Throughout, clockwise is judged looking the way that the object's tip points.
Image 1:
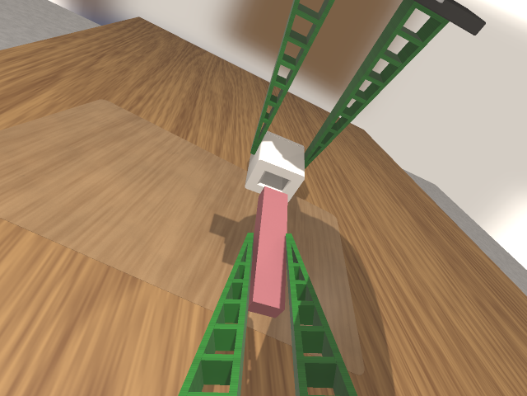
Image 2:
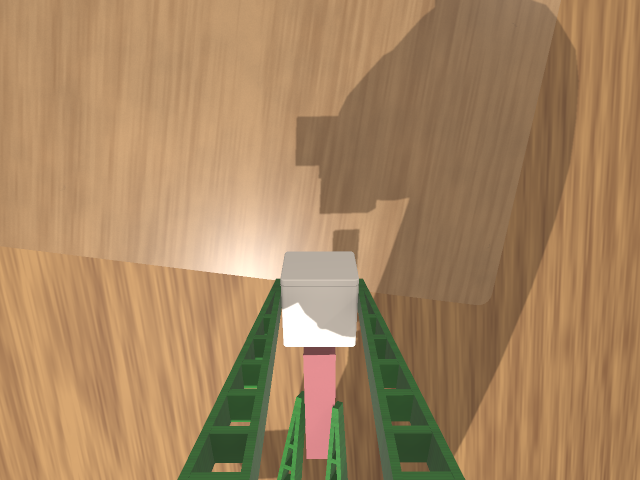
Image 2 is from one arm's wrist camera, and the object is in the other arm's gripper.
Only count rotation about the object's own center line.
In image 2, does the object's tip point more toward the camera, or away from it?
Toward

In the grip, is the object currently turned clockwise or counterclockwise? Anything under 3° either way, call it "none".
Clockwise

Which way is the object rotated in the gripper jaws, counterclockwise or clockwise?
Clockwise
